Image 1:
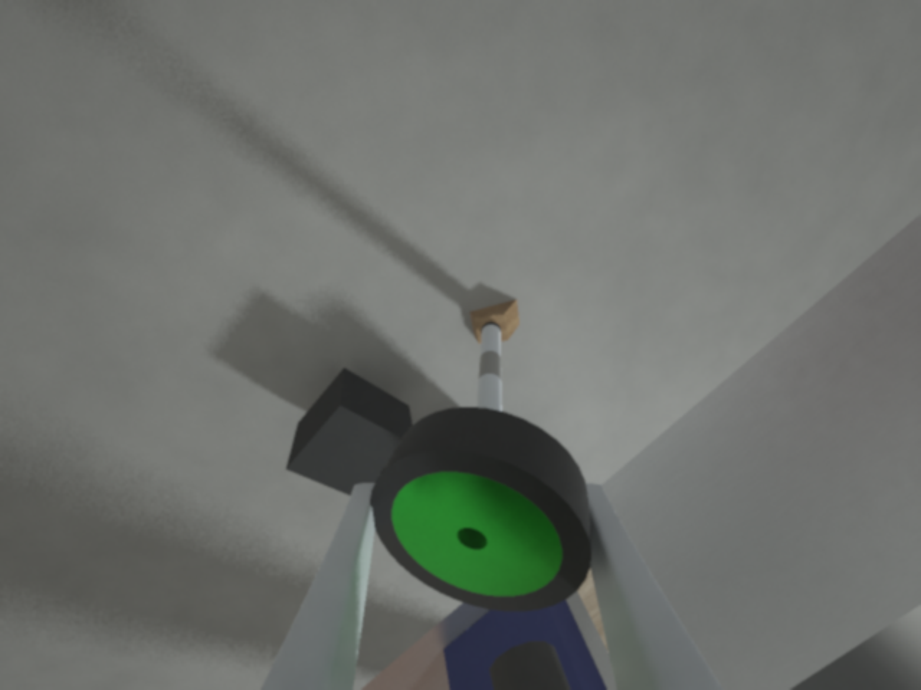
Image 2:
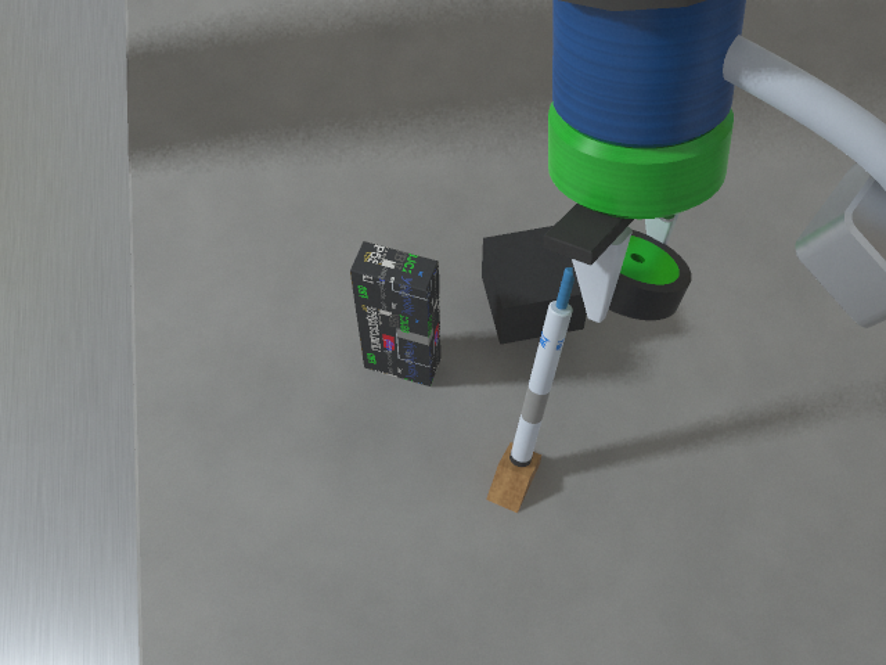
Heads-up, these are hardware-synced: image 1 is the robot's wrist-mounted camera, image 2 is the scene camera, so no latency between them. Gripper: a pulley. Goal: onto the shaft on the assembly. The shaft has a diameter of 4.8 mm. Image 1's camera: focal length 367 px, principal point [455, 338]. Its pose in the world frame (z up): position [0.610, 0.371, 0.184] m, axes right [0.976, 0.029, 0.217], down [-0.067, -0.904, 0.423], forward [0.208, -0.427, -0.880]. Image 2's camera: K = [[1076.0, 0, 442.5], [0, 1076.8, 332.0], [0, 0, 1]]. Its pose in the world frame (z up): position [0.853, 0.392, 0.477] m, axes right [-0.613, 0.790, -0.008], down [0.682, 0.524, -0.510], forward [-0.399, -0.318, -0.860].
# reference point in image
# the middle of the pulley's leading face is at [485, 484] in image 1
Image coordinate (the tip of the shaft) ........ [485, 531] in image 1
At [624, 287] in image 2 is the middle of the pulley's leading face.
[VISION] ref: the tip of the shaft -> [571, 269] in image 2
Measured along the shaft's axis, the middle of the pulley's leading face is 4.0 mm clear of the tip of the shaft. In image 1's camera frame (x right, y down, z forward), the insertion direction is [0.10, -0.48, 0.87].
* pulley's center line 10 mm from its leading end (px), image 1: [476, 522]
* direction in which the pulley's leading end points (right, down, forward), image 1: [0.27, -0.42, 0.87]
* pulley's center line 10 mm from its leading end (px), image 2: [634, 266]
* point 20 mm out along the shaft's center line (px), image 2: [581, 229]
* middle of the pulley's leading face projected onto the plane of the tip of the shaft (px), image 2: [622, 294]
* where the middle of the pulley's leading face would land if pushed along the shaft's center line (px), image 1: [486, 471]

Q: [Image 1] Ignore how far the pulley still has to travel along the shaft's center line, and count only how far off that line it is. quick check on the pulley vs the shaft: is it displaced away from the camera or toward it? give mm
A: toward the camera, 22.9 mm

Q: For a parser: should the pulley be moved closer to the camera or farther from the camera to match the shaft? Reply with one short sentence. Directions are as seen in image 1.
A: It should be moved farther from the camera.

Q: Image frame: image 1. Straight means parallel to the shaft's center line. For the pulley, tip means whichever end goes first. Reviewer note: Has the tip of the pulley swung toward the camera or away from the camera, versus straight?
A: The tip has swung 4° away from the camera.

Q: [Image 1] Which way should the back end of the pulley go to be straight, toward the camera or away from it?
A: Away from the camera, by 4°.

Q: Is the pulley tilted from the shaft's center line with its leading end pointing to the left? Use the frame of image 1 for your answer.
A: no

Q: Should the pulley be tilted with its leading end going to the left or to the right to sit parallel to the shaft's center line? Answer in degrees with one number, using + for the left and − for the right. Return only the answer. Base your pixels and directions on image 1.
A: 10
